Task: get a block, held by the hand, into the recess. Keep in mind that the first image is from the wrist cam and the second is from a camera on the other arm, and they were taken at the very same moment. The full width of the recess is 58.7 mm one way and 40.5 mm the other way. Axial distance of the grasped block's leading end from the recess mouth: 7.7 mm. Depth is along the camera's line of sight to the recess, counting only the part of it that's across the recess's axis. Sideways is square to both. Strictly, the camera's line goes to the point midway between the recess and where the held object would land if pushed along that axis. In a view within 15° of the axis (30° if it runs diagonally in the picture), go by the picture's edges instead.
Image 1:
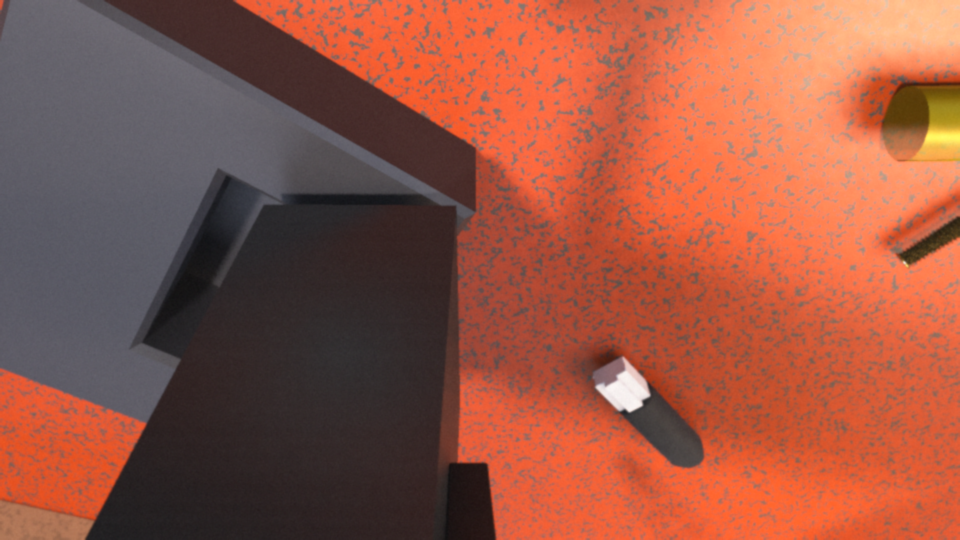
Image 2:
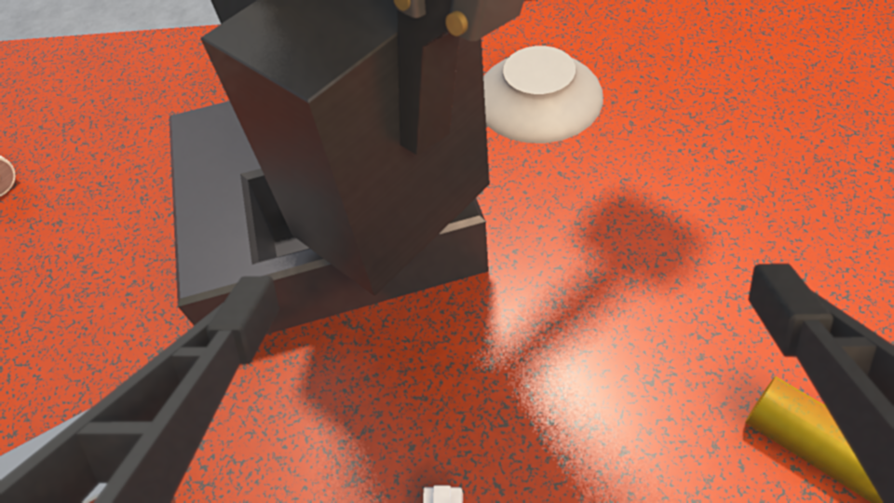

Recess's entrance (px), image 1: (258, 308)
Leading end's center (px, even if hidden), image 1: (372, 312)
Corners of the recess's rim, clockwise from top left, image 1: (223, 179), (389, 264), (284, 408), (138, 348)
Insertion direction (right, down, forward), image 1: [0.00, -0.59, 0.81]
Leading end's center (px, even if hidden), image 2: (392, 210)
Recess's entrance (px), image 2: (329, 194)
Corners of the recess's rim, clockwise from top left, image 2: (245, 176), (393, 137), (418, 214), (257, 258)
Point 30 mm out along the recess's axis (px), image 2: (308, 136)
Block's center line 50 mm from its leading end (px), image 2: (364, 98)
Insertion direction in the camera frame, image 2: [0.08, 0.56, 0.82]
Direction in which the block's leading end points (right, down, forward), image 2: [0.09, 0.57, 0.81]
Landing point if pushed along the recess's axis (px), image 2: (395, 224)
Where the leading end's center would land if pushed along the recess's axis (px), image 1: (376, 292)
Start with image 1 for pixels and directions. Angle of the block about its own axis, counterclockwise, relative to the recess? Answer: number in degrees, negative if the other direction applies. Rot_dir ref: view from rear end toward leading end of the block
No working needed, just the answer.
34
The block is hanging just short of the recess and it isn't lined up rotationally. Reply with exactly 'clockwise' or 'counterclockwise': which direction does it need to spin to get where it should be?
clockwise
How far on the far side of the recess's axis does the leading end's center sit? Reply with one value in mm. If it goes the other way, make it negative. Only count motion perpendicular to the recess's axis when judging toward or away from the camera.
-15.1
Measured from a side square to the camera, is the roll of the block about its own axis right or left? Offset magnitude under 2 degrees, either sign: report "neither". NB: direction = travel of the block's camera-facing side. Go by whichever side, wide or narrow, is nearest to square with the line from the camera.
Left
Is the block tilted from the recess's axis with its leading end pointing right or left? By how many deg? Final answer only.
Right, 1 degree
